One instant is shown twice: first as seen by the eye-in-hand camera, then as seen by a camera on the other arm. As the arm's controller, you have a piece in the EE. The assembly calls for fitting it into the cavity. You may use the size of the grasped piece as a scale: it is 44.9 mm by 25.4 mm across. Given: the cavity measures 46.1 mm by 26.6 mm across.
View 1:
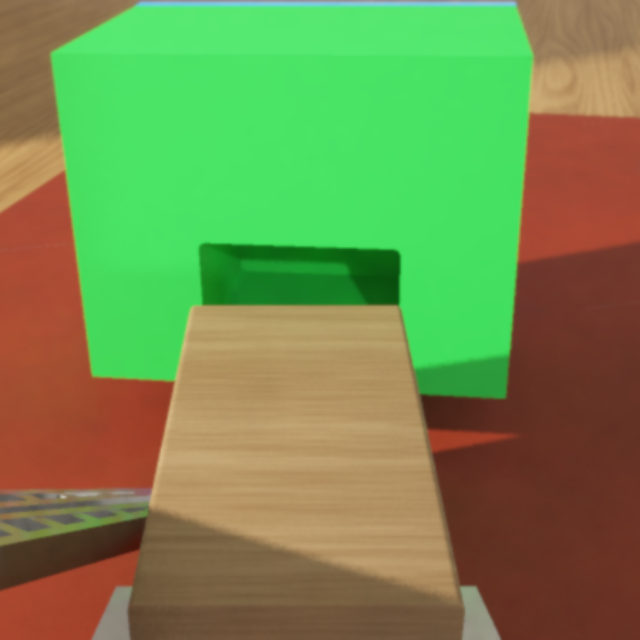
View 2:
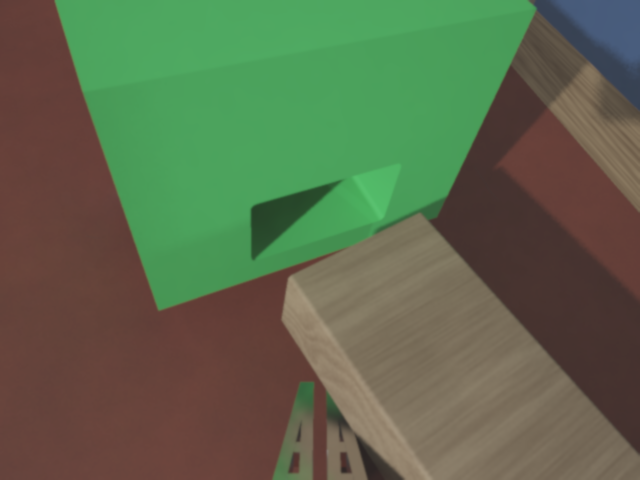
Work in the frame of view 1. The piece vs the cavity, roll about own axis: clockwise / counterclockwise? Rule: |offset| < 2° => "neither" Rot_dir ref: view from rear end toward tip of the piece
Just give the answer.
neither
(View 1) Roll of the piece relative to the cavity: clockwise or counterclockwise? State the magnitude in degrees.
clockwise, 1°
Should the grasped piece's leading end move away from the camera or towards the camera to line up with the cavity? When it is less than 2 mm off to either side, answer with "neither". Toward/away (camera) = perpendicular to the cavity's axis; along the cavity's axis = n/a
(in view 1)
towards
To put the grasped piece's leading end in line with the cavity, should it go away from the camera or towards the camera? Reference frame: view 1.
towards
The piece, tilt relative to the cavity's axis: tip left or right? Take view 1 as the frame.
left
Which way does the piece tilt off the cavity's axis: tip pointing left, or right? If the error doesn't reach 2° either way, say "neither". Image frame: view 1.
left
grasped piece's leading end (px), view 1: [296, 357]
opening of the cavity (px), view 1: [299, 299]
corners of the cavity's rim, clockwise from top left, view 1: [197, 242], [401, 249], [398, 355], [205, 345]
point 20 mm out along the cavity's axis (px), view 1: [286, 339]
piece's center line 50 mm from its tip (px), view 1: [296, 502]
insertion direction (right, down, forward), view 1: [0.14, -0.43, 0.89]
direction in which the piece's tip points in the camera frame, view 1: [0.00, -0.45, 0.89]
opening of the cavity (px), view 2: [325, 213]
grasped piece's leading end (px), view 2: [351, 266]
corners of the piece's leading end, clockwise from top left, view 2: [288, 276], [422, 211], [399, 259], [281, 321]
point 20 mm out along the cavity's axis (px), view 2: [356, 267]
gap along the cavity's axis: 16.1 mm
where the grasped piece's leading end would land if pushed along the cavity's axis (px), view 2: [327, 224]
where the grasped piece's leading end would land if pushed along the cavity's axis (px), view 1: [306, 324]
